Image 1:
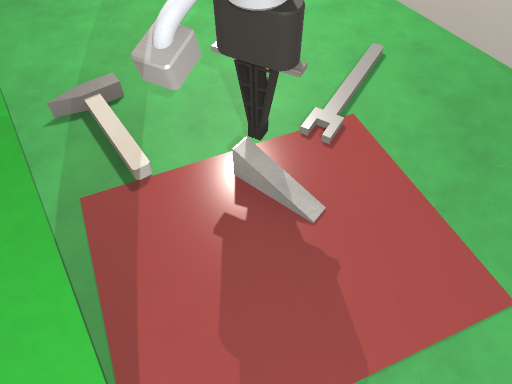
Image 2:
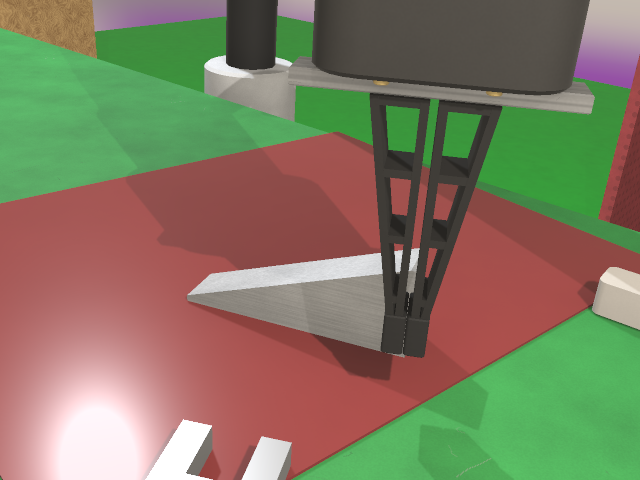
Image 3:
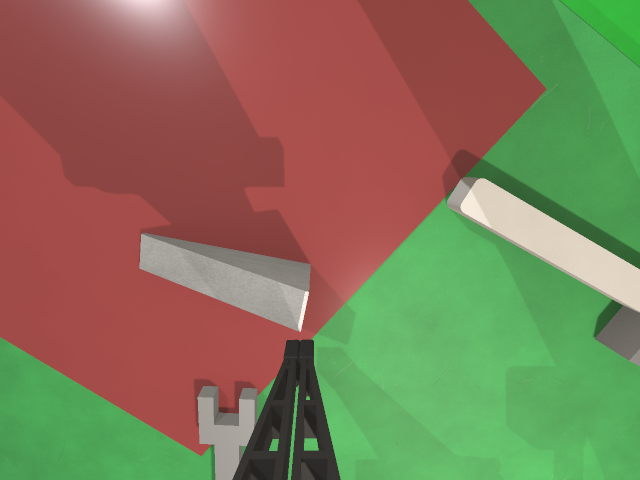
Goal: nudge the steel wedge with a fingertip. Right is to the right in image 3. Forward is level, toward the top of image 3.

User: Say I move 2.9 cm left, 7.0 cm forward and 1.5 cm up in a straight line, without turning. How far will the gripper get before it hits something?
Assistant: About 1.8 cm
